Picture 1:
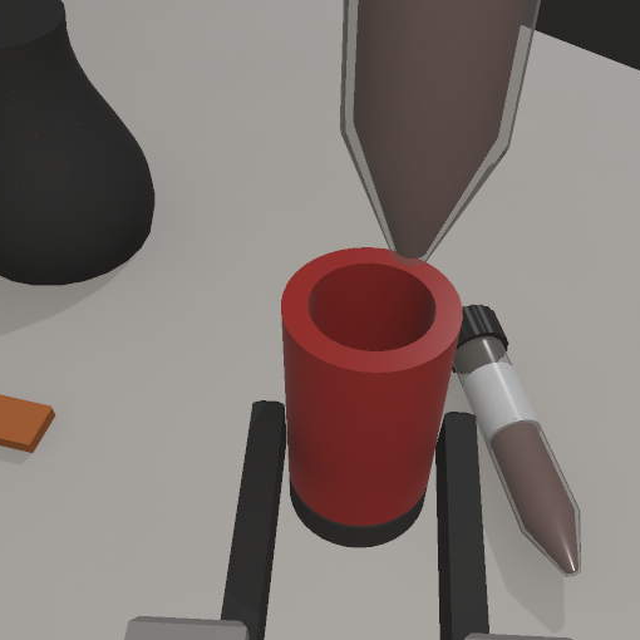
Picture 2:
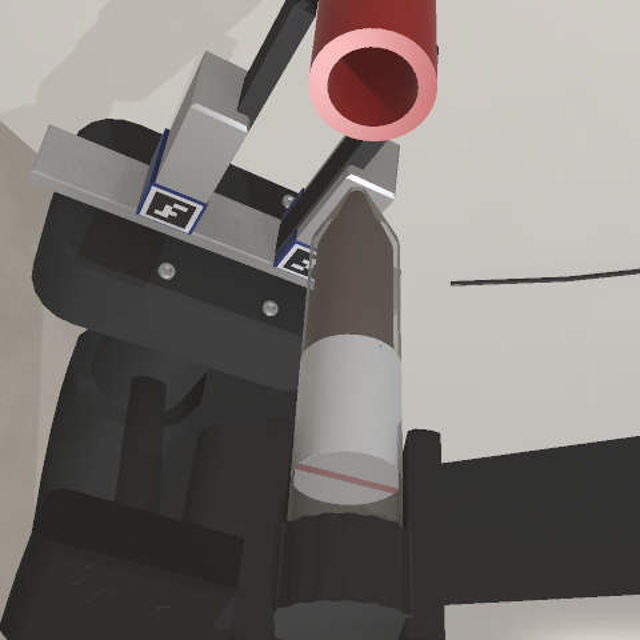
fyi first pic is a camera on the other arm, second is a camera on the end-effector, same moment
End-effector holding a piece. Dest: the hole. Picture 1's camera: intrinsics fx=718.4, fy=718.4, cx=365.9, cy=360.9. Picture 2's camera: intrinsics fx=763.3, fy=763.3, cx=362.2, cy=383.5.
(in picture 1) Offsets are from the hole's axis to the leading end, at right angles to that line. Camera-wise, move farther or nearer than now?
Farther
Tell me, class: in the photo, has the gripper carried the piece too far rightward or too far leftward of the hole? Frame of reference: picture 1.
It has carried it too far rightward.
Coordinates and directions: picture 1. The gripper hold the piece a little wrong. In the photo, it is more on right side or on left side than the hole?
Right side
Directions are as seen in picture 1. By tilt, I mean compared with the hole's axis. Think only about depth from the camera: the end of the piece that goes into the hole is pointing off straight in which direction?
Toward the camera
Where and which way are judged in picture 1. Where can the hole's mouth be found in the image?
[372, 304]
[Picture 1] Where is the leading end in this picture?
[410, 254]
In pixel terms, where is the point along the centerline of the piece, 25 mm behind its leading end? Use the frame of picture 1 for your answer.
[436, 34]
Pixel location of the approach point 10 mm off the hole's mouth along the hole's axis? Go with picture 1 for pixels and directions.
[376, 250]
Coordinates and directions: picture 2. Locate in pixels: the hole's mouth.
[372, 88]
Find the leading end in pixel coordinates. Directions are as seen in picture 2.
[357, 194]
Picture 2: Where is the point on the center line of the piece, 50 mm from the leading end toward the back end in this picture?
[349, 395]
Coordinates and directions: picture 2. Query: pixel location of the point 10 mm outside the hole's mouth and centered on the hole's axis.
[371, 120]
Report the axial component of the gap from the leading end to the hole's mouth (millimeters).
18.8 mm
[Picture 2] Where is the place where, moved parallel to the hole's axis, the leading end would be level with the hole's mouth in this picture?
[361, 134]
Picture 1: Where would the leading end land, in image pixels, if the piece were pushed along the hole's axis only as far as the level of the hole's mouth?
[396, 362]
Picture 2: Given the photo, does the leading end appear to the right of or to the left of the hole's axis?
Left
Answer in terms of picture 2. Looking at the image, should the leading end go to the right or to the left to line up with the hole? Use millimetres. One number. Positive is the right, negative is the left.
+1.8
